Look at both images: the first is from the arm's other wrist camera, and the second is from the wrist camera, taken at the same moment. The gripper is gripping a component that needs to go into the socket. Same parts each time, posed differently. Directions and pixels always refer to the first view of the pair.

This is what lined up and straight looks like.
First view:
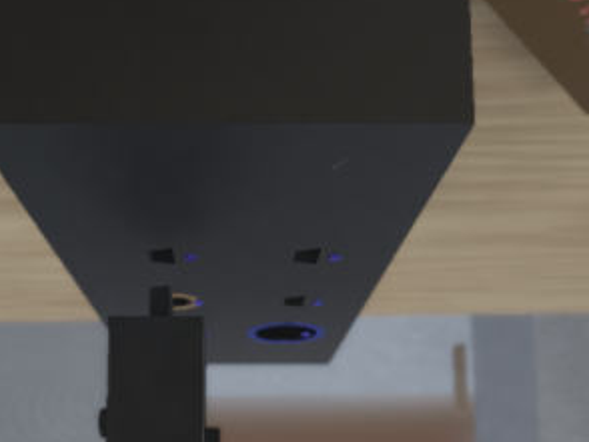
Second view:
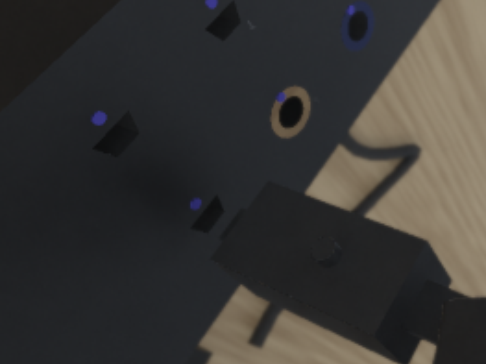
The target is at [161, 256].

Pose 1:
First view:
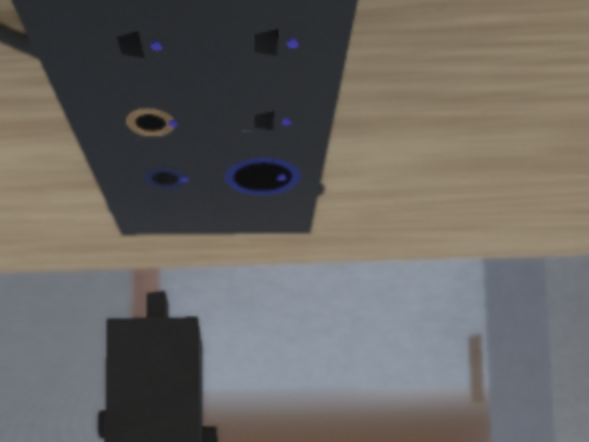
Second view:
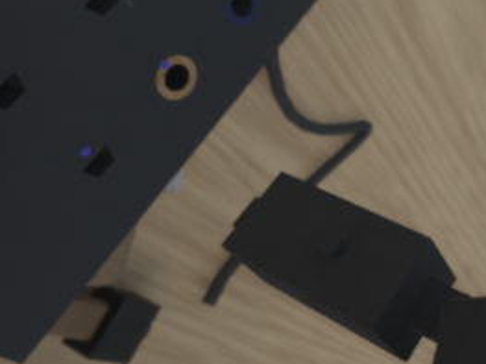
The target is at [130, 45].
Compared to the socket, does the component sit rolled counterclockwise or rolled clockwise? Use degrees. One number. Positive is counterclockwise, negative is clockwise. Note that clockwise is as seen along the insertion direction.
-1

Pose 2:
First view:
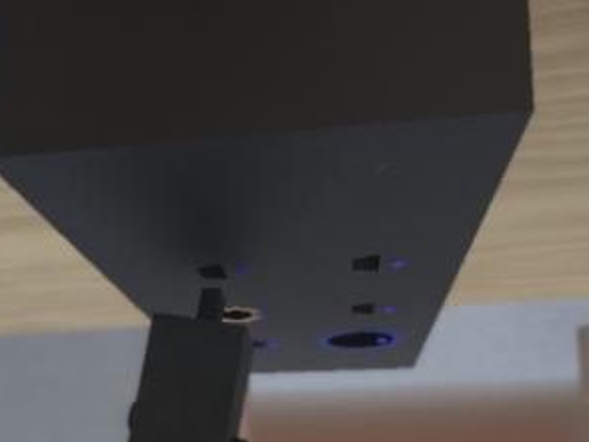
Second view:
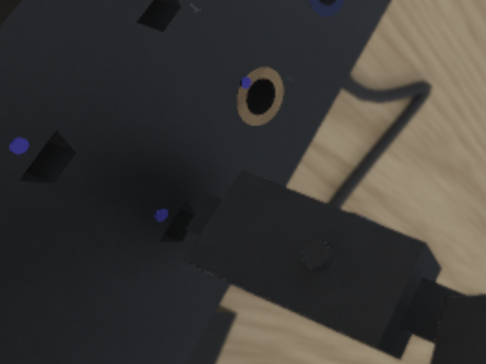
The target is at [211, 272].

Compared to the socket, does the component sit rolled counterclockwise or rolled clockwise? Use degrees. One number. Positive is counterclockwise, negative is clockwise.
-3

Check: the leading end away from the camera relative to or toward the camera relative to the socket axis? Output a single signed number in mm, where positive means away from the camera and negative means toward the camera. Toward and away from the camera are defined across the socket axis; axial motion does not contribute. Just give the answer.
2.7

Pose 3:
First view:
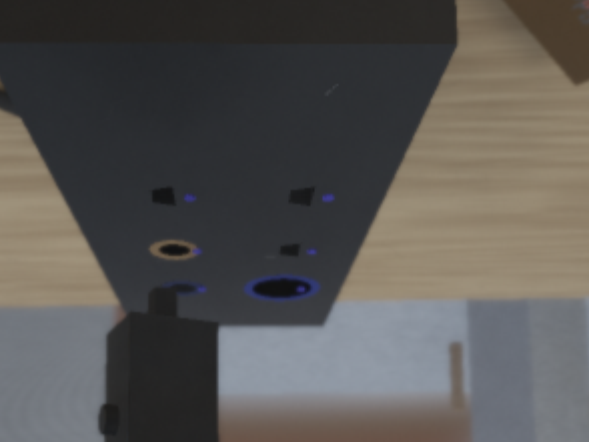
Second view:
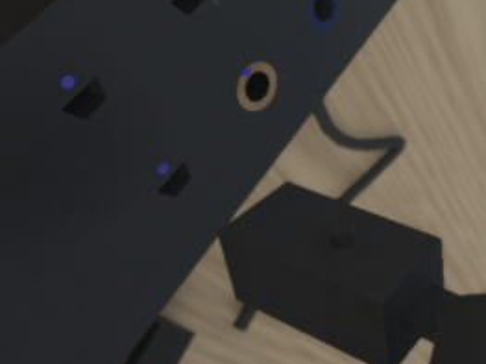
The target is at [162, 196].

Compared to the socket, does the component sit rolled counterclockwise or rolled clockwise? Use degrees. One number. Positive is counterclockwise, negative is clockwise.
-24

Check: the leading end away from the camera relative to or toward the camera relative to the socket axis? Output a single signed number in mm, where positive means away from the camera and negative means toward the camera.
-3.7

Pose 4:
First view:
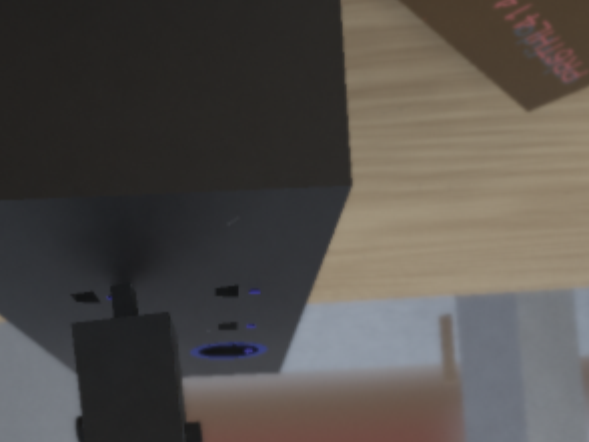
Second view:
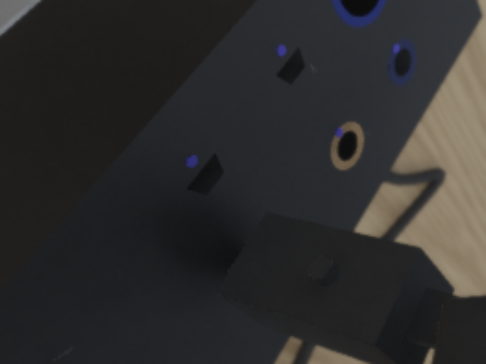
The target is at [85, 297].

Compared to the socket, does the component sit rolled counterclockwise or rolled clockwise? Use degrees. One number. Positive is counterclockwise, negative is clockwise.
0

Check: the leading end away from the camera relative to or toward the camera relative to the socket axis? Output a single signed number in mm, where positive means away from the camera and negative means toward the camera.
-8.6
